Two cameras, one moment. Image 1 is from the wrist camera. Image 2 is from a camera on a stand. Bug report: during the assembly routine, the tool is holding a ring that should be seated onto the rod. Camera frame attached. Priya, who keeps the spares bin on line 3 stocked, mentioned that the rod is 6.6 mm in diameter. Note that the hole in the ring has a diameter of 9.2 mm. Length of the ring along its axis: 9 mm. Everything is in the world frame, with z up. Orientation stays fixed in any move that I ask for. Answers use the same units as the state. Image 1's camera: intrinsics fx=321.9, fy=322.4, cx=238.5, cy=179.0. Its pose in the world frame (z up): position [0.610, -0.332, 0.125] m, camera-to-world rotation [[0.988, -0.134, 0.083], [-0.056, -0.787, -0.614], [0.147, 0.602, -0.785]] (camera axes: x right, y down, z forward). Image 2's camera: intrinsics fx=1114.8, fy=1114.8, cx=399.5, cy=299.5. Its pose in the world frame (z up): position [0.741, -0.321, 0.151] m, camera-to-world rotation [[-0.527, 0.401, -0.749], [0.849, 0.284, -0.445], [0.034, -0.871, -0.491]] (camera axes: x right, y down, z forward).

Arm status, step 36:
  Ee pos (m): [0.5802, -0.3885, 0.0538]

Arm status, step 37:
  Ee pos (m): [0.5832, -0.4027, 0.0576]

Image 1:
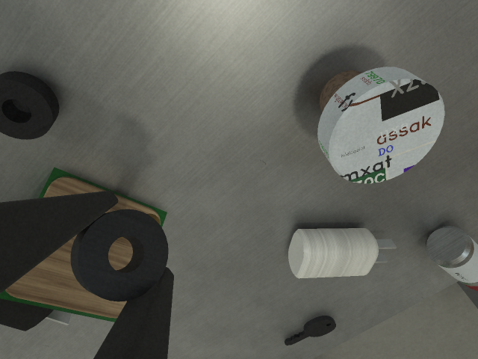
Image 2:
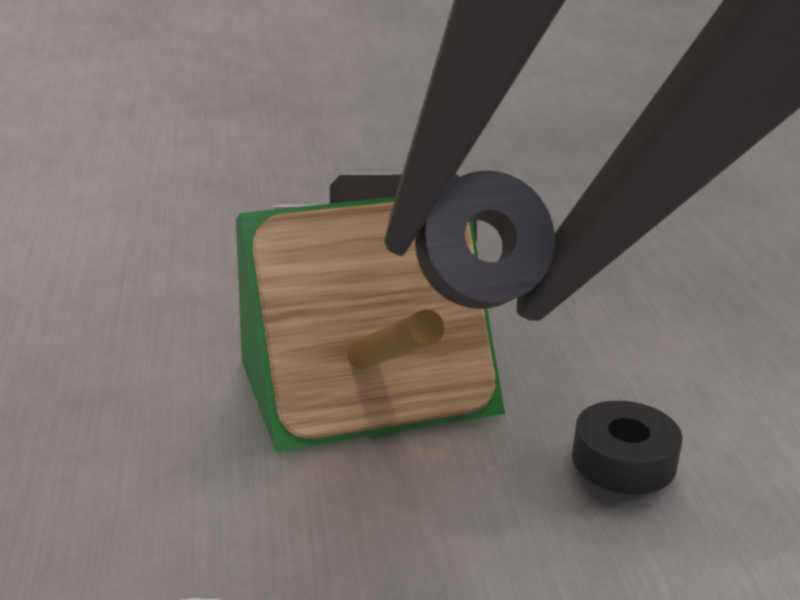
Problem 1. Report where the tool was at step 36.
[0.5802, -0.3885, 0.0538]
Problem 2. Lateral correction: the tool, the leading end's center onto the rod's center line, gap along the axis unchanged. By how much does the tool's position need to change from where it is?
[0.0117, 0.0001, -0.0100]
